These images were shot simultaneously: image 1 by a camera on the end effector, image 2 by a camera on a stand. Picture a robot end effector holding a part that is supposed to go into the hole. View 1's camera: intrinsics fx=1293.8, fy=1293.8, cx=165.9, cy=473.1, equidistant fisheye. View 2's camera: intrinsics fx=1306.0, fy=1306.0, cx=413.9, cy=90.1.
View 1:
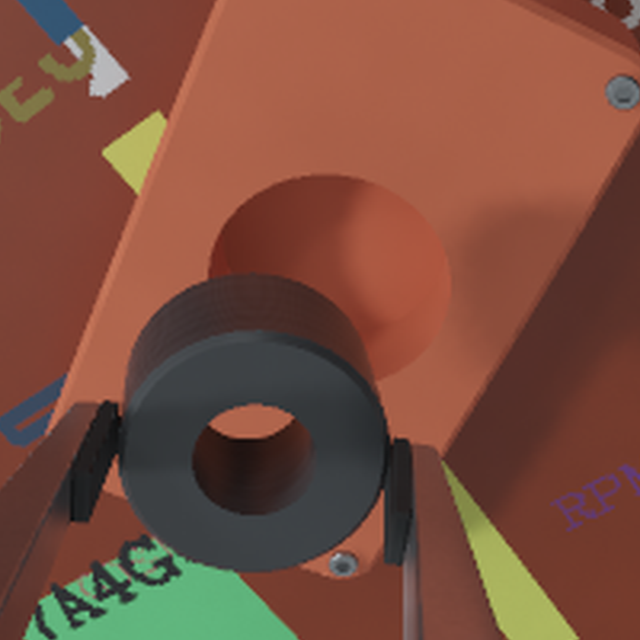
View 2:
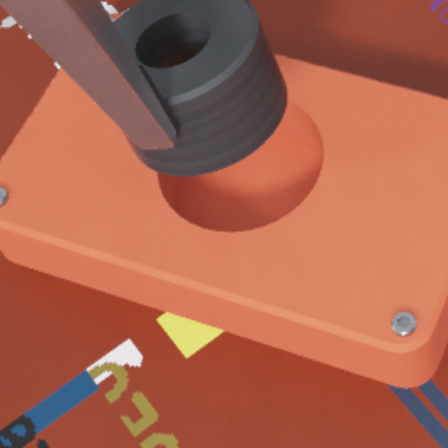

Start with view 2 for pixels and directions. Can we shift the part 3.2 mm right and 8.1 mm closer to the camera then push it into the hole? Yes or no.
No. That move goes the wrong way. Tilt the part's tail end 5.4 degrees right and 10.2 degrees closer to the camera, pivoting on its leading end. Move the part 3.2 mm right and 8.1 mm farther from the camera. Then push it straight in.
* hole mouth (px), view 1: [328, 286]
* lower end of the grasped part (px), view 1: [248, 389]
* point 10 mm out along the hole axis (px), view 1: [325, 320]
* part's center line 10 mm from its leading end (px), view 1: [251, 424]
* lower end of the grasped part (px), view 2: [208, 112]
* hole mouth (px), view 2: [240, 159]
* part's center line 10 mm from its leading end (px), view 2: [190, 76]
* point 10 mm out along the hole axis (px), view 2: [231, 132]
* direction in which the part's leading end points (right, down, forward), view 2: [0.21, 0.68, 0.70]
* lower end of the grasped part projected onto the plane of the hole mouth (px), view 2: [235, 194]
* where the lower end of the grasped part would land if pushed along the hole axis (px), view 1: [270, 279]
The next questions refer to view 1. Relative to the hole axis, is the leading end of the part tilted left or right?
left
